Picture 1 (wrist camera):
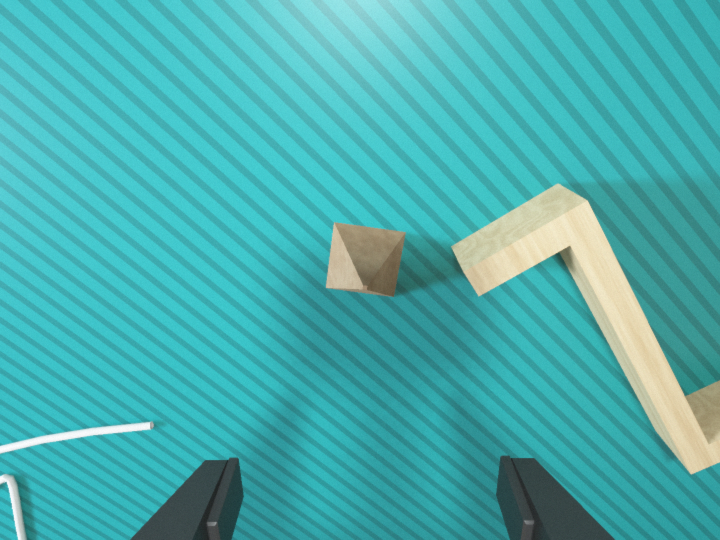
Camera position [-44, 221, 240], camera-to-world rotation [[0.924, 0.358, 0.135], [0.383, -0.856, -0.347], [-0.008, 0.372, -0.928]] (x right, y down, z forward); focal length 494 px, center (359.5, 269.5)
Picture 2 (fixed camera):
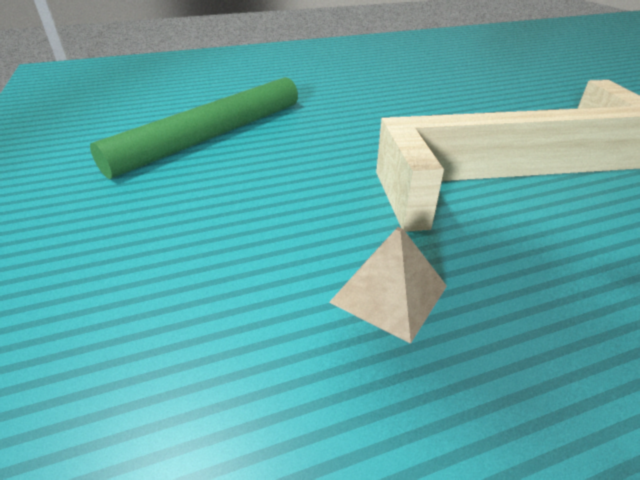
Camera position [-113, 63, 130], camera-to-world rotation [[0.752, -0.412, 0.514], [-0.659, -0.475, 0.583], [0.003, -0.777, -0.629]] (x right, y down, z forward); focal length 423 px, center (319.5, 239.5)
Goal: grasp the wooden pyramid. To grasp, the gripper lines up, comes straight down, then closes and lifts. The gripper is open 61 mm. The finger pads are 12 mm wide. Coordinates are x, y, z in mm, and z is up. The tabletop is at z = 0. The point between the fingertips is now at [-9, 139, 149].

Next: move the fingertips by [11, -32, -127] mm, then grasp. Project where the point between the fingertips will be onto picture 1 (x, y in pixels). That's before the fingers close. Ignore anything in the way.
[361, 335]

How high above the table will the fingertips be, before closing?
22 mm

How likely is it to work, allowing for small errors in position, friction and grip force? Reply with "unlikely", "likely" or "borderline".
unlikely
